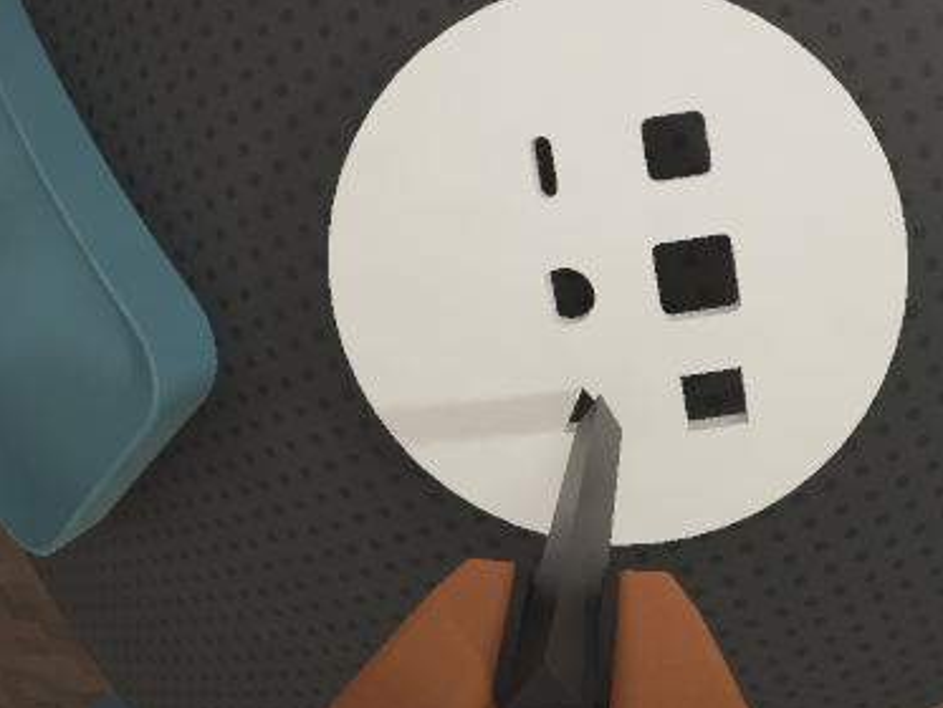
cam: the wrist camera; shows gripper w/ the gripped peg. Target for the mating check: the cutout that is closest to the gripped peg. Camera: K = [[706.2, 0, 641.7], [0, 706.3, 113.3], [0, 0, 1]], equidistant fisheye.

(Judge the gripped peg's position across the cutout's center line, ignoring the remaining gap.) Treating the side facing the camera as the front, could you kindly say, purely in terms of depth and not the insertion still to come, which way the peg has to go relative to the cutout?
Toward the back
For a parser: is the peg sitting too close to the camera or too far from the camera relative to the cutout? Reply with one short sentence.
It is too close to the camera.
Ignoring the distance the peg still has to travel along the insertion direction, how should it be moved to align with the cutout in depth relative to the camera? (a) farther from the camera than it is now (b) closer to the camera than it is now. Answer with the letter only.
a
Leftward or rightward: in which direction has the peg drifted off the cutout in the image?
Rightward
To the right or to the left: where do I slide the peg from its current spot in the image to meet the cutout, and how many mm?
To the left, 2 mm
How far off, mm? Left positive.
-2 mm
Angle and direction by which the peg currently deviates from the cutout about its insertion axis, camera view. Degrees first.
10° clockwise
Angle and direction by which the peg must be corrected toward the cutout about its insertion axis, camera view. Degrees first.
10° counterclockwise
